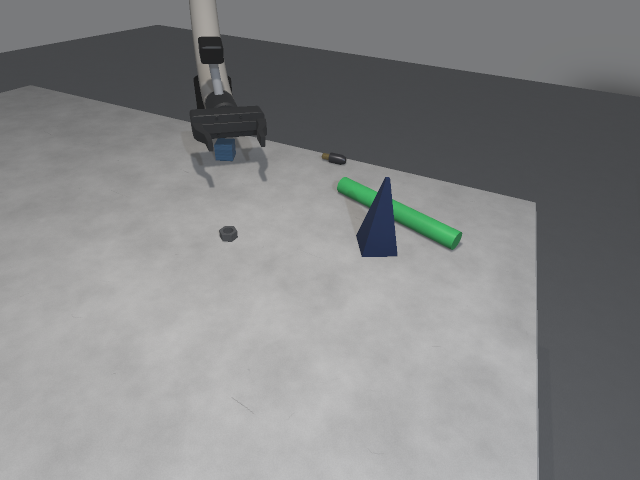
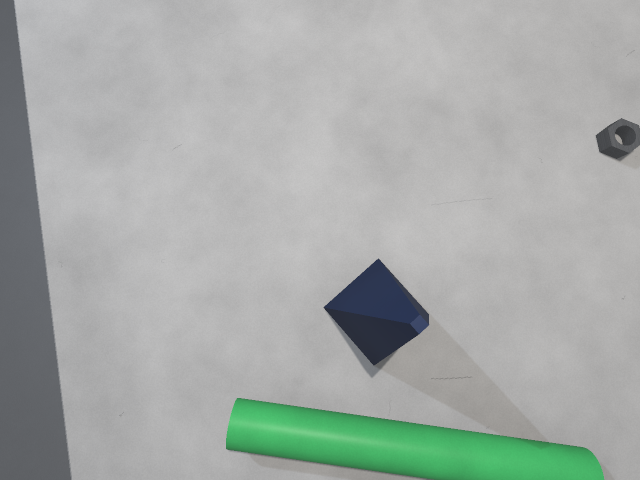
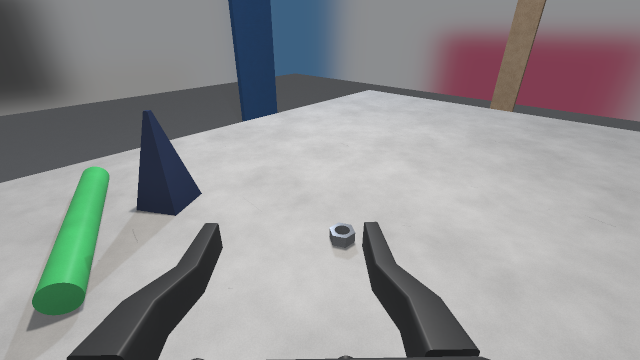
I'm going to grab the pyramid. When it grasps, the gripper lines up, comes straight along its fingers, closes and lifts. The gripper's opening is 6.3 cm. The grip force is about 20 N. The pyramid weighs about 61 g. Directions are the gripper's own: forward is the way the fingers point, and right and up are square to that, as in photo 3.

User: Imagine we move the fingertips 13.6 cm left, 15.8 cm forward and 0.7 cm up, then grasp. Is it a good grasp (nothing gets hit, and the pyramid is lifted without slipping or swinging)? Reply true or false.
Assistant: true
